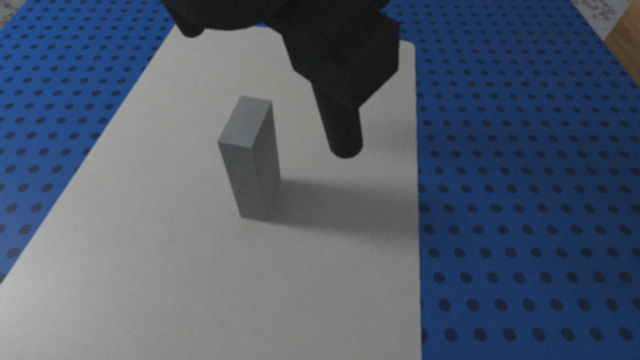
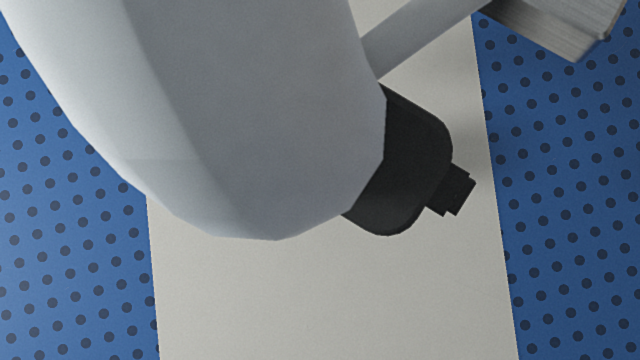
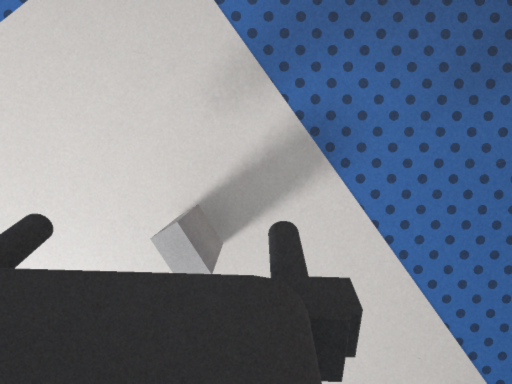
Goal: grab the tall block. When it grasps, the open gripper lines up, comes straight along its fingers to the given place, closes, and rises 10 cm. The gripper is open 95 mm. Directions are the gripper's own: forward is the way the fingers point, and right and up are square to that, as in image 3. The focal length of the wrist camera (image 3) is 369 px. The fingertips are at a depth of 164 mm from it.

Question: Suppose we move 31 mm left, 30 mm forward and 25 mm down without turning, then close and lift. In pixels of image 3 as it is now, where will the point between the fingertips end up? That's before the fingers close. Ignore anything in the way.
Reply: (120, 244)

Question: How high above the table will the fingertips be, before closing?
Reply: 40 mm

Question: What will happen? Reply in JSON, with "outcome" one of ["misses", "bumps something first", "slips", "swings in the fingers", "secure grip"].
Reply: {"outcome": "bumps something first"}

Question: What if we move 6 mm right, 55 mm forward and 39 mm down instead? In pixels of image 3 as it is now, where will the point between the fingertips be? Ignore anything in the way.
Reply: (196, 245)

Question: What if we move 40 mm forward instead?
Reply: (179, 196)

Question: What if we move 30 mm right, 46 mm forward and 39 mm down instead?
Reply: (234, 254)

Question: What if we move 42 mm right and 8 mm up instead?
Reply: (256, 215)

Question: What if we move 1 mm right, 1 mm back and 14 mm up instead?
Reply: (160, 200)

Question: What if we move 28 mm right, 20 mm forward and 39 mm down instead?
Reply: (227, 278)

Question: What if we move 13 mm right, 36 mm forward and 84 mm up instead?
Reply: (198, 28)
